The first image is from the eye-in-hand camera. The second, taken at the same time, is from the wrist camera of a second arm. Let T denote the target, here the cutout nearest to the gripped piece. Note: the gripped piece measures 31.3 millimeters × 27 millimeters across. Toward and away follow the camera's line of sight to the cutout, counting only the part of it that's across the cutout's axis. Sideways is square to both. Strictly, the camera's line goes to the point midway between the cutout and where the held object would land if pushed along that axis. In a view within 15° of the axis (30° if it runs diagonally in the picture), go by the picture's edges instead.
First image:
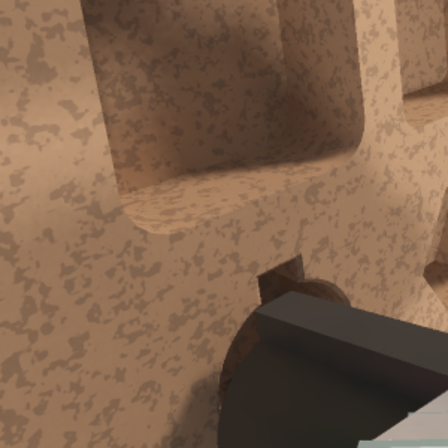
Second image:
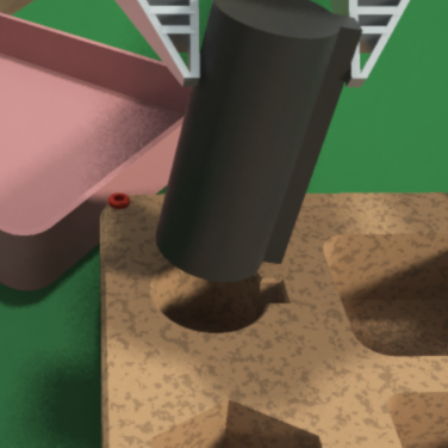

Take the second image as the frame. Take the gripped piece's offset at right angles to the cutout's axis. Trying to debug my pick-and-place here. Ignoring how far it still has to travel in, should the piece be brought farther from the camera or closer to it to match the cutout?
Closer

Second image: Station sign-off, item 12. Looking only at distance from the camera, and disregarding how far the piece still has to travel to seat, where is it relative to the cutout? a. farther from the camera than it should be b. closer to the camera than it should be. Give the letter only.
a

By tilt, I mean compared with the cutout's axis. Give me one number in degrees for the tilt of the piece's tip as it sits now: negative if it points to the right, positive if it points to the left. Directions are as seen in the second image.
+9°

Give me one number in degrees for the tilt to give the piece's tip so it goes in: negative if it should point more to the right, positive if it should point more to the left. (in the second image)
-9°

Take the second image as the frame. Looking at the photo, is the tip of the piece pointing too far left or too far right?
It's pointing too far left.

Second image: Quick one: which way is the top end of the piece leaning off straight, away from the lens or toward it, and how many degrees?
Away from the lens, 2°

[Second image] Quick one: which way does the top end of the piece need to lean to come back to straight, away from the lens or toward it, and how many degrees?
Toward the lens, 2°

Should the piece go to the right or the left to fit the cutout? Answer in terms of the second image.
It should go to the right.

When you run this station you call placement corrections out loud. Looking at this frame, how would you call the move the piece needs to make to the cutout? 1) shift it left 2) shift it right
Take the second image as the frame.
2

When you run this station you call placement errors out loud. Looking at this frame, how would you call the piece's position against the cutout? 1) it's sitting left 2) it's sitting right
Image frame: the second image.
1
